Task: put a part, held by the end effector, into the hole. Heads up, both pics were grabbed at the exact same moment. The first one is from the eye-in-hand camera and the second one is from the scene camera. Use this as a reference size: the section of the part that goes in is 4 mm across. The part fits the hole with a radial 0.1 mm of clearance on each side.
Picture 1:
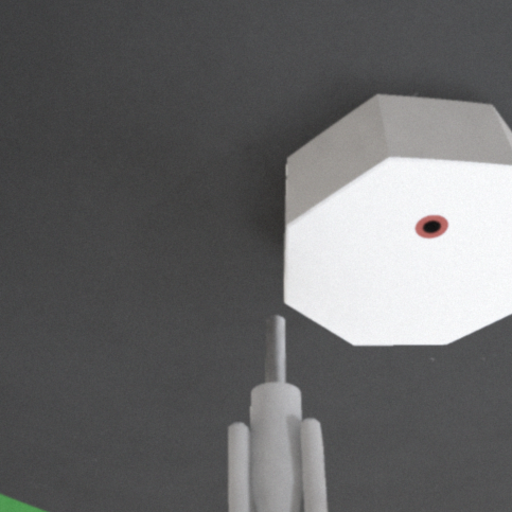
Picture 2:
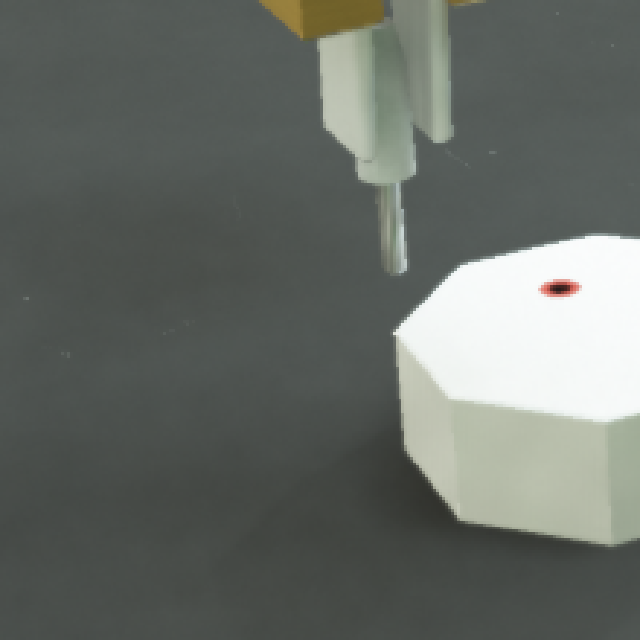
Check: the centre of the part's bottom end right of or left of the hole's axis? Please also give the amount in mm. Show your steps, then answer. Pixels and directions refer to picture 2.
Tip at [395, 271], hole at [559, 288]
Gap along the axis ≈ 16.4 mm
Pushed straight in, it lands at [403, 358]
Its miss has a component of 161.0 px left
Scale that way ≈ 5.72 px/mm
Offset = 161.0 / 5.72 = 28.1 mm
Answer: left, 28.1 mm

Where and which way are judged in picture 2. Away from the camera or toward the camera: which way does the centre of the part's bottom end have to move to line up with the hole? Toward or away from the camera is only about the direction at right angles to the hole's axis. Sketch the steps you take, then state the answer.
Picture 2: tip at [395, 271], hole at [559, 288]
Picture 1: tip at [275, 319], hole at [431, 226]
Let g be the gap along the axis, d the offset away from picture 2's camera, and s the offset to the right in picture 2
s ≈ -28.2 mm
In picture 2 it looks 4.5 mm out along the axis: 0.9 g + 0.43 d + 0.02 s = 4.5
In picture 1 it looks 11.2 mm out along the axis: 0.73 g - 0.52 d + 0.45 s = 11.2
Solving: g = 16.5 mm, d = -22.8 mm
Answer: away
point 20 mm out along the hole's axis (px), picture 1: [448, 298]
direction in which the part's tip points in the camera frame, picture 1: [-0.09, -0.82, 0.57]
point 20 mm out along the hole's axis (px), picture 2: [553, 186]
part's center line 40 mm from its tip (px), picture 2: [375, 46]
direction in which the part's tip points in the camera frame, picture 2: [0.05, 0.90, 0.44]
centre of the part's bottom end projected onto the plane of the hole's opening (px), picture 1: [276, 260]

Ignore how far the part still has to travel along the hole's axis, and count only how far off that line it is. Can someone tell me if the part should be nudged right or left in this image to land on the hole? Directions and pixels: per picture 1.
It should be nudged right.

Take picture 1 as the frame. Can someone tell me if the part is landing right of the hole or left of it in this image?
It's landing left of it.

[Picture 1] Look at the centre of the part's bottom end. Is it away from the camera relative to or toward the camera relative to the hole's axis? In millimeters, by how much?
away, 5.9 mm

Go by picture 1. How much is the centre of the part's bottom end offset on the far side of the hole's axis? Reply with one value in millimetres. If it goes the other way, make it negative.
5.9
